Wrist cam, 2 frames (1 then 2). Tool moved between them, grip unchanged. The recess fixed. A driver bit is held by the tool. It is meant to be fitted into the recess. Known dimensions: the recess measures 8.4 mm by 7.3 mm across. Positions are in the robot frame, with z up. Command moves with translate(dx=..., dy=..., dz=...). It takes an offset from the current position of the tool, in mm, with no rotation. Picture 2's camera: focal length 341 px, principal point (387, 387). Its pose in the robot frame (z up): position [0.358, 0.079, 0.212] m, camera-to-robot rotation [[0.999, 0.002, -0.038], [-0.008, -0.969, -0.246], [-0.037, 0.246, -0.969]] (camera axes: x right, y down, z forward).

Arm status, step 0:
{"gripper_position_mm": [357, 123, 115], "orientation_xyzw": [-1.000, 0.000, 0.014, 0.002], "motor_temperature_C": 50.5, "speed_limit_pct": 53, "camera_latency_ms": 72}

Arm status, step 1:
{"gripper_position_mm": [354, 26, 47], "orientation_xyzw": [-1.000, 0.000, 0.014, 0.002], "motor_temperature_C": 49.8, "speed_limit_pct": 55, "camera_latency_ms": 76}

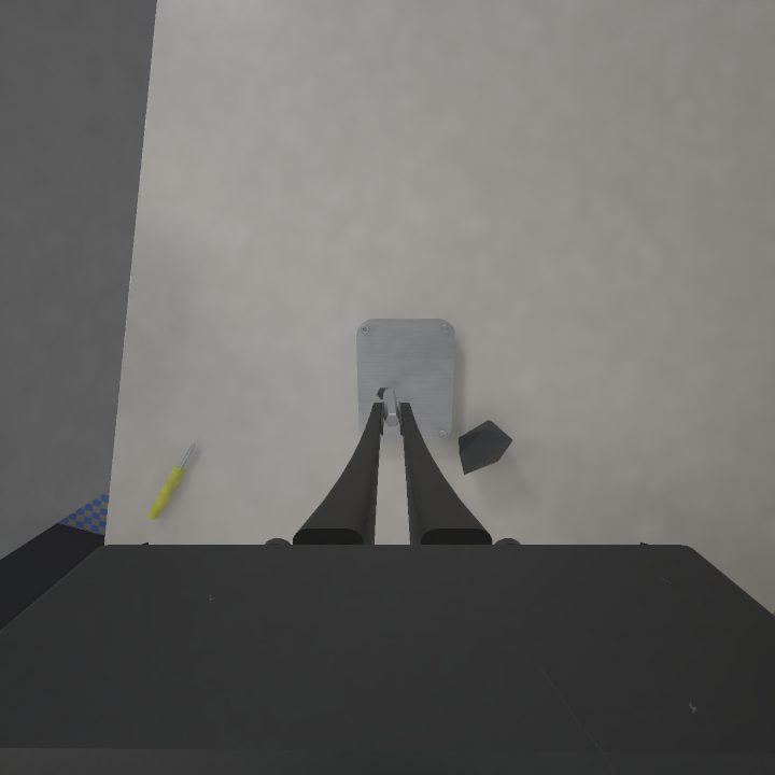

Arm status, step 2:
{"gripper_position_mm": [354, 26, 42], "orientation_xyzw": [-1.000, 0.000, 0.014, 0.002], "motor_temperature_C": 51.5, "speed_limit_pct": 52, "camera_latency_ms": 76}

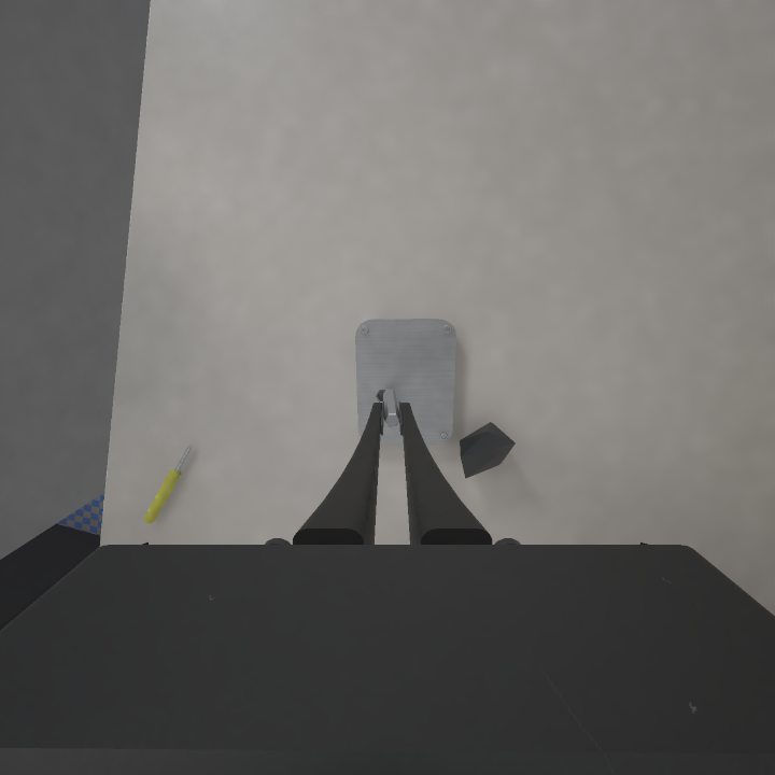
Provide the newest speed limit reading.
52%
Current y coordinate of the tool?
26
